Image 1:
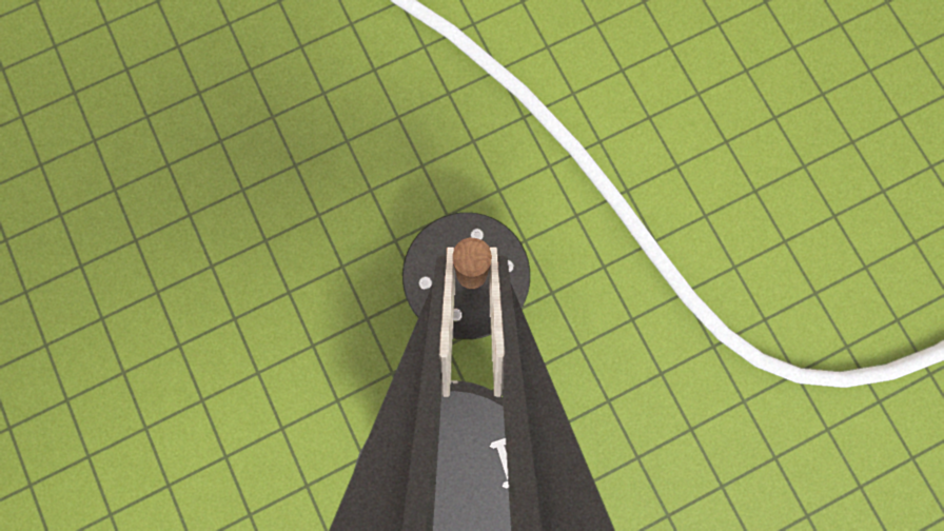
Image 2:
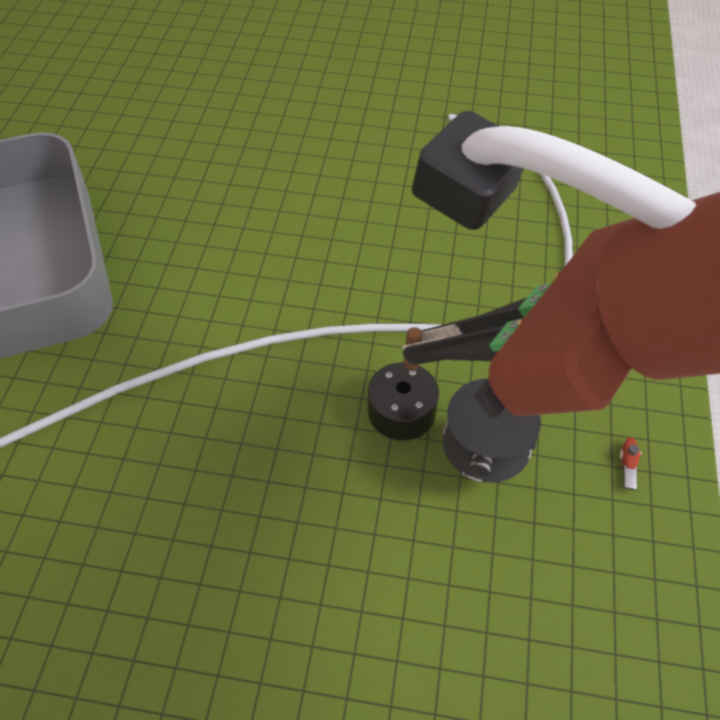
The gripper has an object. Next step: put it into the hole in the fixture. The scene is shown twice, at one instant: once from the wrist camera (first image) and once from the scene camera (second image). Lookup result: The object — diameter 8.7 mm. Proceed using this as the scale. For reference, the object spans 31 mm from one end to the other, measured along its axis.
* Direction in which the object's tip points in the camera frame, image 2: [-0.01, 0.58, 0.81]
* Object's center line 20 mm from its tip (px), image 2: x=413, y=344
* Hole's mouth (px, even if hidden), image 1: x=471, y=270
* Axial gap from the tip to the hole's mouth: 0.026 m
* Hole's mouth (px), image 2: x=403, y=387
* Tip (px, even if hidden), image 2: x=411, y=365

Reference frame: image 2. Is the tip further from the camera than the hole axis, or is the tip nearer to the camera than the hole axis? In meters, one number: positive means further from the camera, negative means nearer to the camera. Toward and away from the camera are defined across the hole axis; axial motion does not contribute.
-0.002

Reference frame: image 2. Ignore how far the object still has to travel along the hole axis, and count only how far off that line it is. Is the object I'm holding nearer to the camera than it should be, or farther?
It's nearer than it should be.
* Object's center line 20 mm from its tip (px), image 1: x=472, y=263
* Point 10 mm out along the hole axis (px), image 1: x=471, y=266
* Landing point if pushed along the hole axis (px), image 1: x=471, y=282
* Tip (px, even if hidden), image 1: x=471, y=273
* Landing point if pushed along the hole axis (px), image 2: x=409, y=390
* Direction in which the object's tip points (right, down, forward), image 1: [0.00, 0.14, 0.99]
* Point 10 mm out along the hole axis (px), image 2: x=404, y=378
